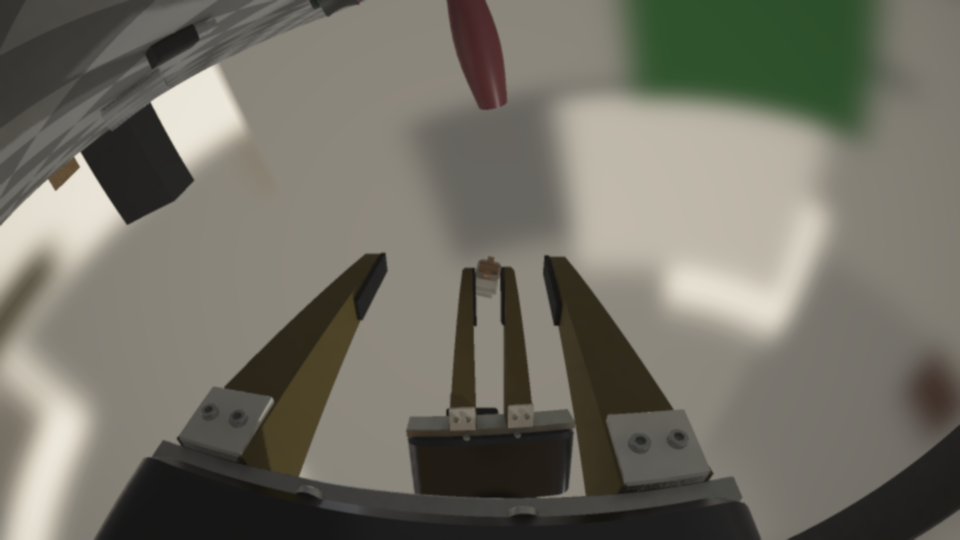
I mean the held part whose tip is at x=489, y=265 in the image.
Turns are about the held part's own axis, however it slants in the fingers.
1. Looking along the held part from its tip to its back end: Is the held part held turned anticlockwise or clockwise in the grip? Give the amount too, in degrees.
clockwise, 14°
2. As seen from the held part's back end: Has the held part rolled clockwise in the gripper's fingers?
no
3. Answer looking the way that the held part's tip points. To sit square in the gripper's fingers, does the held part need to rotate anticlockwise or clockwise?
clockwise
